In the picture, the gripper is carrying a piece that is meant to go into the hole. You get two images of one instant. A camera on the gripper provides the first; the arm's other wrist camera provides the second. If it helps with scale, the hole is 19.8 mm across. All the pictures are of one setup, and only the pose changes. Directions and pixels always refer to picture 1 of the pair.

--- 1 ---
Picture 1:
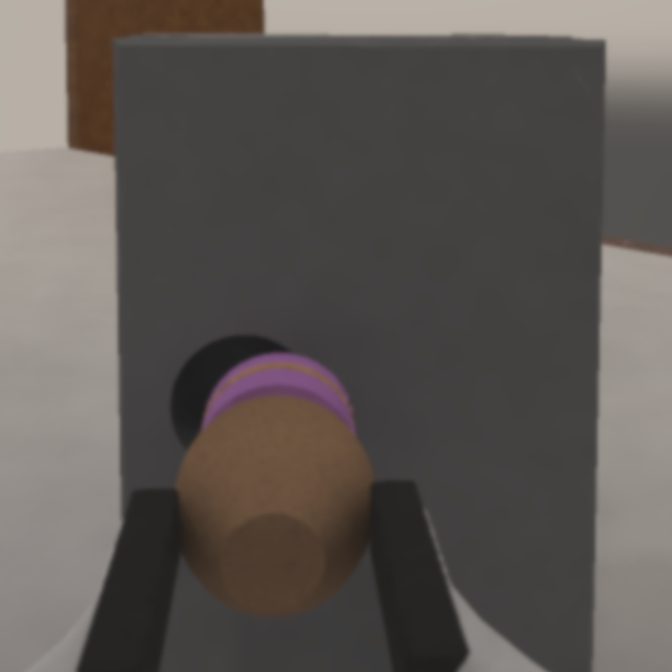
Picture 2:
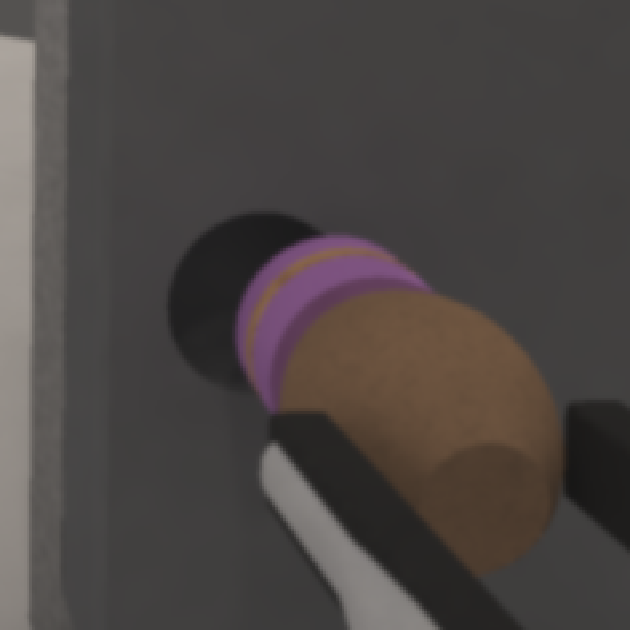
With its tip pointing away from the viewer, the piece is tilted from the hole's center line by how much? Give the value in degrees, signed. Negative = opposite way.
-2.5
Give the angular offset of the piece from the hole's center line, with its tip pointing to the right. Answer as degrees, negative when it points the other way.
0.9

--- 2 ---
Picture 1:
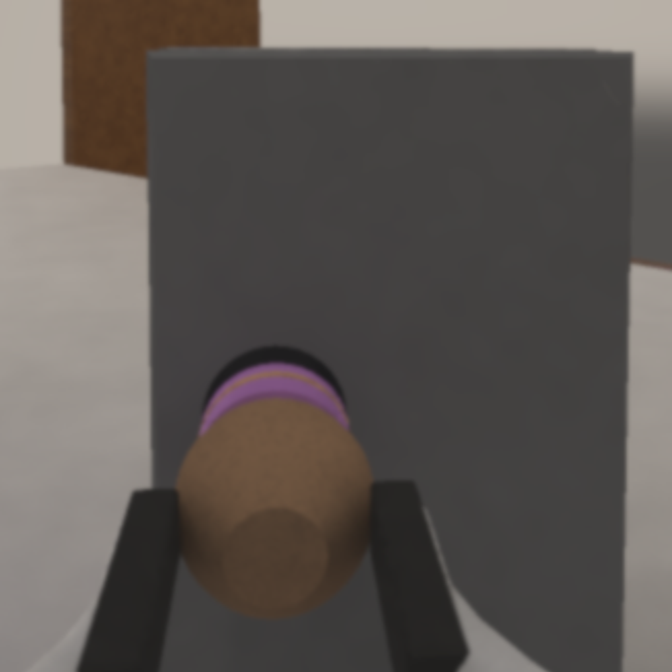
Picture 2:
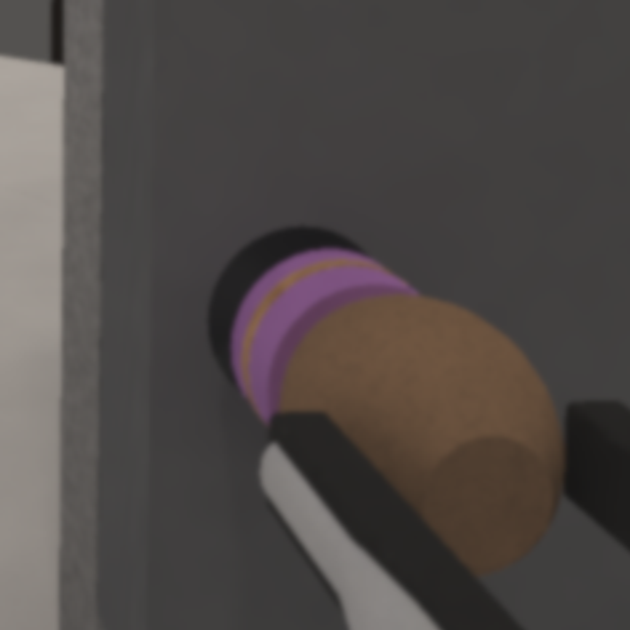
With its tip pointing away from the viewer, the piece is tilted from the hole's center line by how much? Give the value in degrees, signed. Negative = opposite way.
0.0
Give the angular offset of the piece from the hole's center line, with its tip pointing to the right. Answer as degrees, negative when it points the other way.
0.0

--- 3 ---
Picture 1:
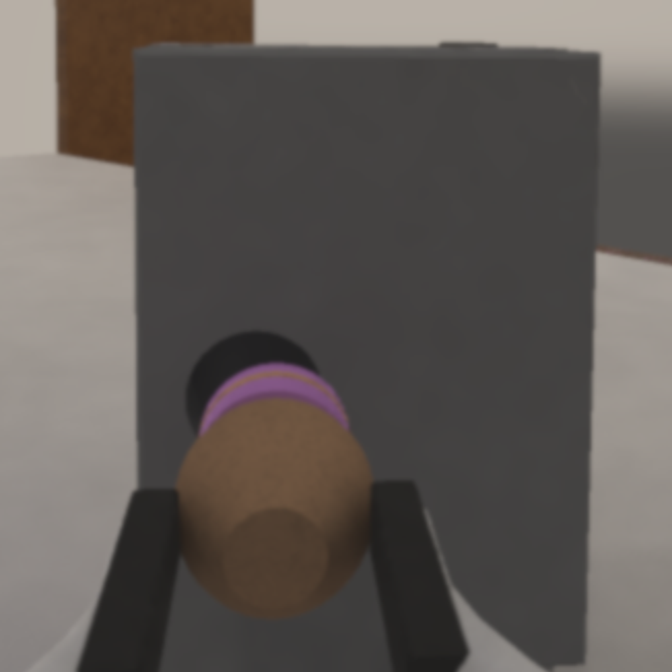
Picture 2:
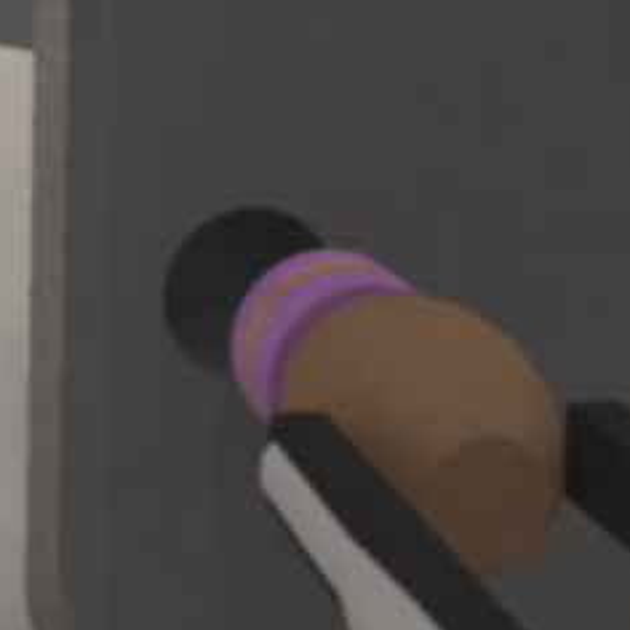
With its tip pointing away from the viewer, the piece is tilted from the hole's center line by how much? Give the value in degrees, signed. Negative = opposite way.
0.5
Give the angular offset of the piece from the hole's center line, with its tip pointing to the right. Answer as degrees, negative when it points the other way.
0.2

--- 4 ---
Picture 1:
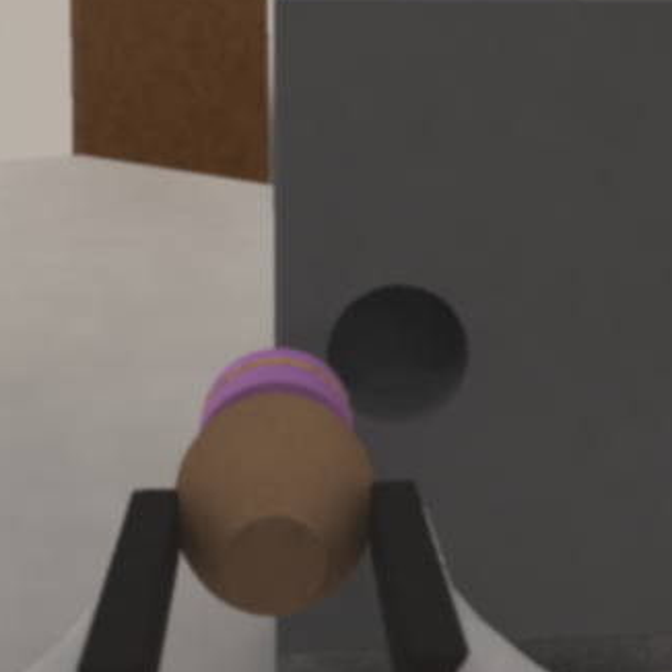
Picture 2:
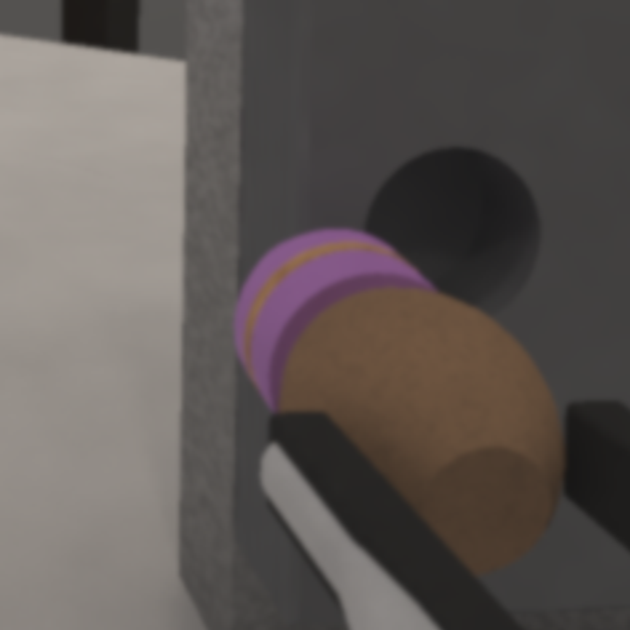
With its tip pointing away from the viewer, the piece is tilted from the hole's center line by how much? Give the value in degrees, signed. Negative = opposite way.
-4.9
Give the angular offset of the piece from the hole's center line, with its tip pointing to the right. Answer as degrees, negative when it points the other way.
1.6

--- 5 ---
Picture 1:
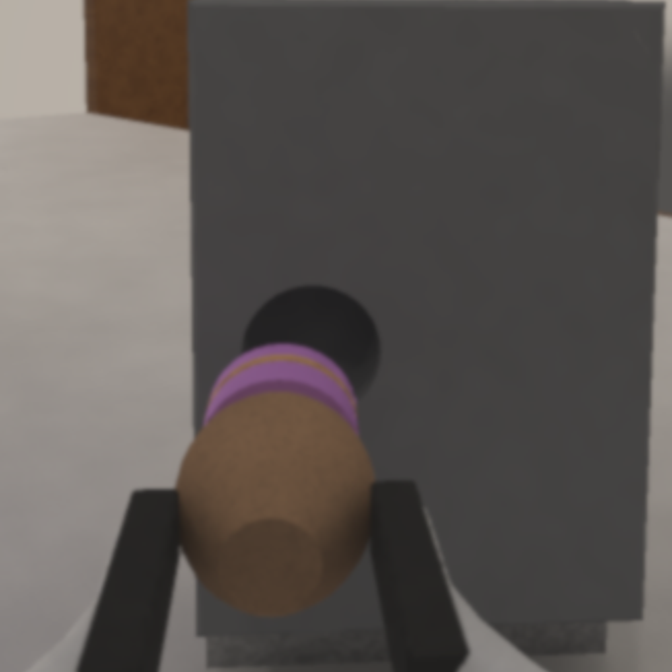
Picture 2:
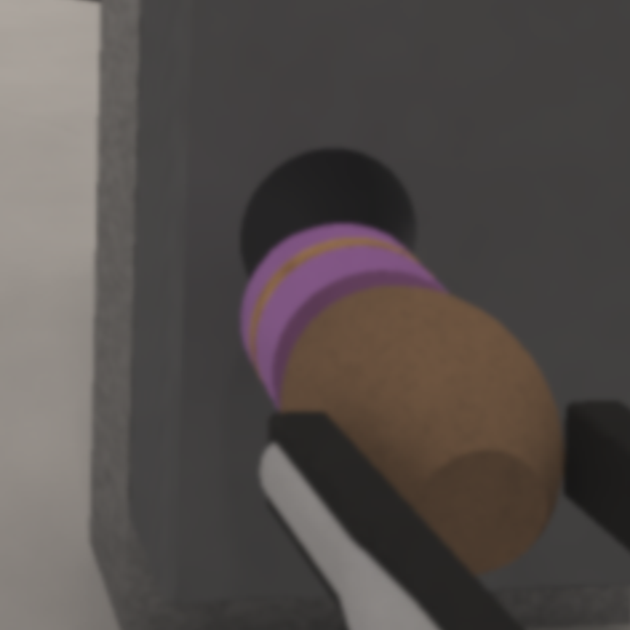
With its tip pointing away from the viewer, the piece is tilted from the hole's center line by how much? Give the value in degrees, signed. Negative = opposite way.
-3.8
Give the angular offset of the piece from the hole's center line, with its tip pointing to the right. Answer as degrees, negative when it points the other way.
1.6

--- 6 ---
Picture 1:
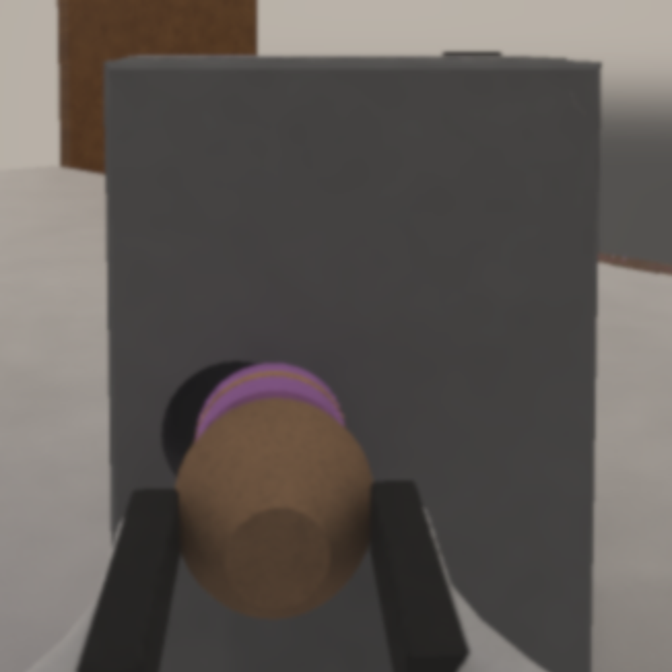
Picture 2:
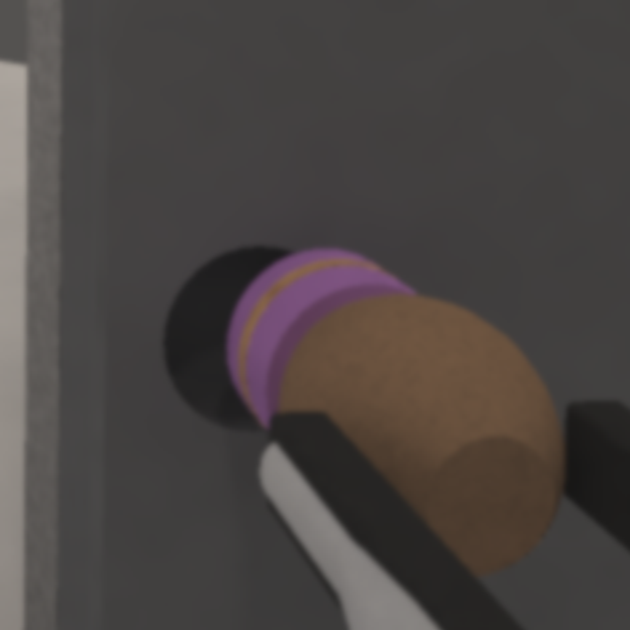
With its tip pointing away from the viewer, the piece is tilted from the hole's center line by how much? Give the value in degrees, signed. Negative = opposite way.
-0.1
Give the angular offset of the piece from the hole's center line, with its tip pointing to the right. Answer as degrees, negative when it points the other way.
-1.2
